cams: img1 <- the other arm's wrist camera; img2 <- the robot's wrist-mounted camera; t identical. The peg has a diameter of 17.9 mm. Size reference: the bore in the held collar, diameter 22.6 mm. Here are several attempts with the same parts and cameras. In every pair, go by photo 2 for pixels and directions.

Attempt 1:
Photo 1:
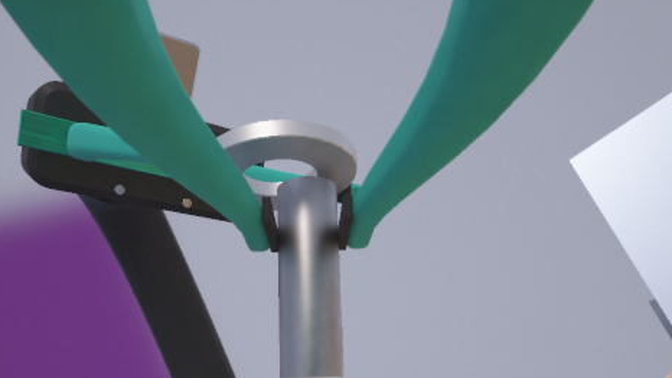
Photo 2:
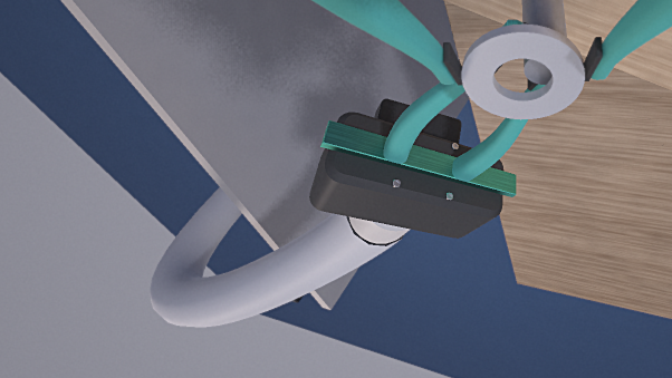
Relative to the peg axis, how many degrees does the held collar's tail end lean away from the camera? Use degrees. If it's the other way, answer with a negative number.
-3.1
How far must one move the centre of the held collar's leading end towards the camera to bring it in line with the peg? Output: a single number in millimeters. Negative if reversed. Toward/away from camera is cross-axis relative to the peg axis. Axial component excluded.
-0.9
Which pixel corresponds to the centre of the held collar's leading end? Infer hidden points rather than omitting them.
(522, 72)

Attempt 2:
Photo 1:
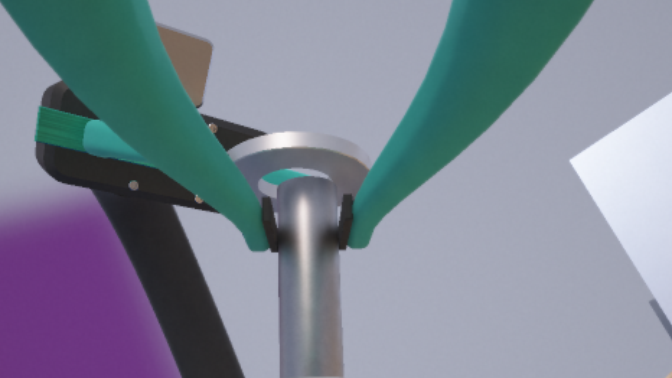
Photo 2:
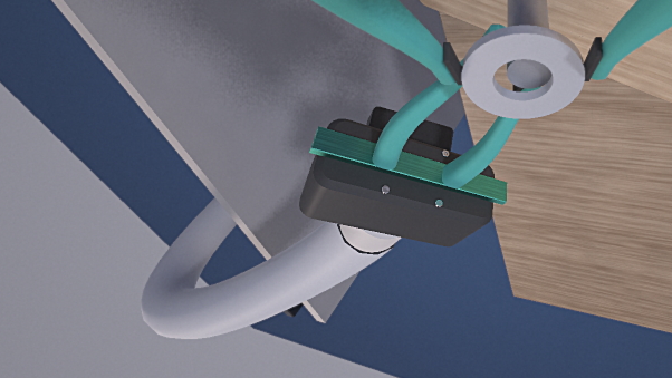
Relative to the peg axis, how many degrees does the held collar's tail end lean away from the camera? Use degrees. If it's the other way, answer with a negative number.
0.0
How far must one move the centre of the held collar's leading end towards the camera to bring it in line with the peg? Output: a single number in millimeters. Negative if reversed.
-2.2
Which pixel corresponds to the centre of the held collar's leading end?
(522, 72)

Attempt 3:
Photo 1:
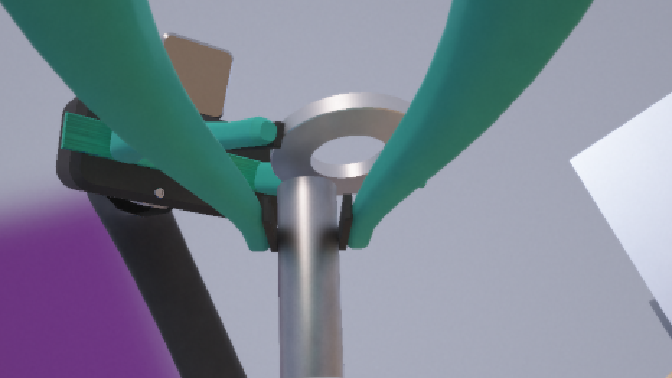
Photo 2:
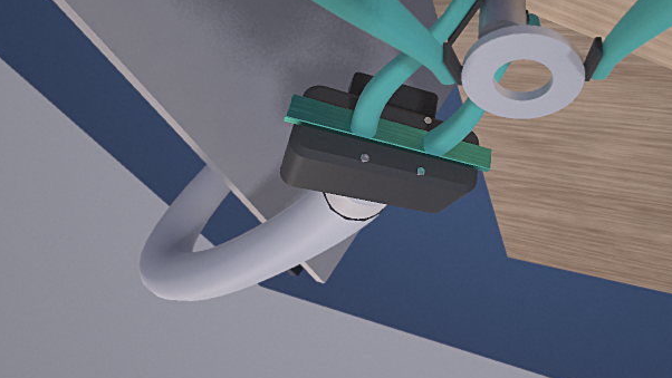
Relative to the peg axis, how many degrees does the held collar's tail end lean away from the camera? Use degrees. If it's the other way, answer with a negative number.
-5.1
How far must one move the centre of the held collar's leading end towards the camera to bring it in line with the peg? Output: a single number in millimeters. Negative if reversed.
11.9
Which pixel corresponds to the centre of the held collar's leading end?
(522, 72)

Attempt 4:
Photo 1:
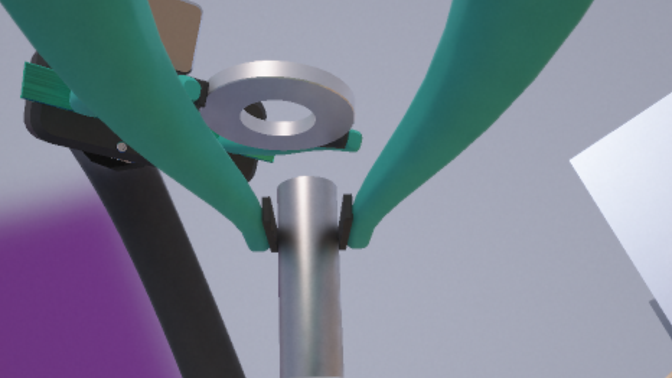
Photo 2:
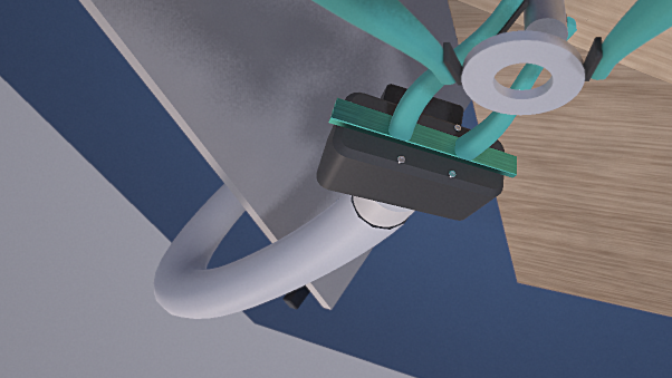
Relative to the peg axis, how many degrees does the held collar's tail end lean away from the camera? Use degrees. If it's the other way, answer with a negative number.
5.7
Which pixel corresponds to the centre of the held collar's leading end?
(522, 72)

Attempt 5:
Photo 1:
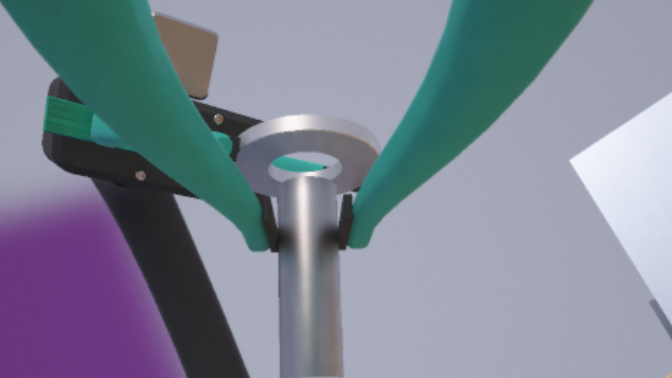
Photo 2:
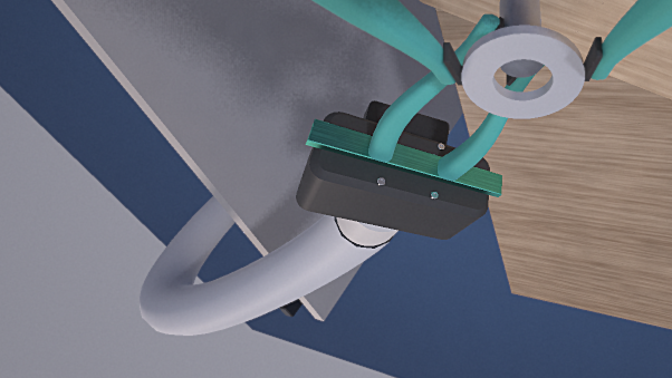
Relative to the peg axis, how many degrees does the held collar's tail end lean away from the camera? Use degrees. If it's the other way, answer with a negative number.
0.0
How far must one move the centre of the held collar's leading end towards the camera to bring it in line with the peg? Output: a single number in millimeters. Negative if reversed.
-1.2
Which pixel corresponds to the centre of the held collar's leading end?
(522, 72)

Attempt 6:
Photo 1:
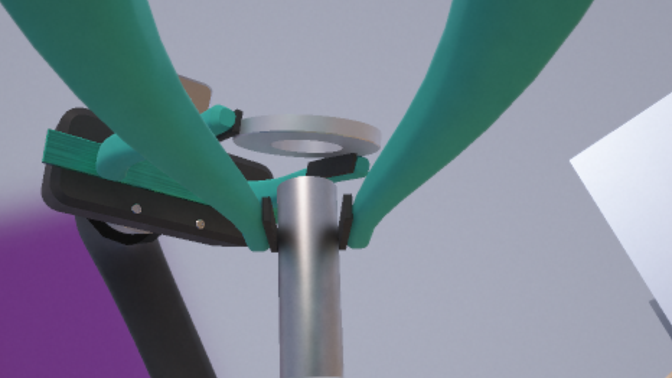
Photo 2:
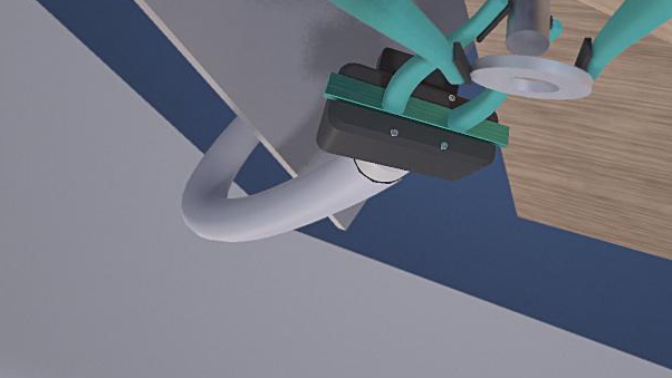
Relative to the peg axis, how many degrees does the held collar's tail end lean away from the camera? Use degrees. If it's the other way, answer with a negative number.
18.6
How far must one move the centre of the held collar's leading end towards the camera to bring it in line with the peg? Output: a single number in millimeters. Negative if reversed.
-3.0
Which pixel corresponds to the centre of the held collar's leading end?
(531, 73)
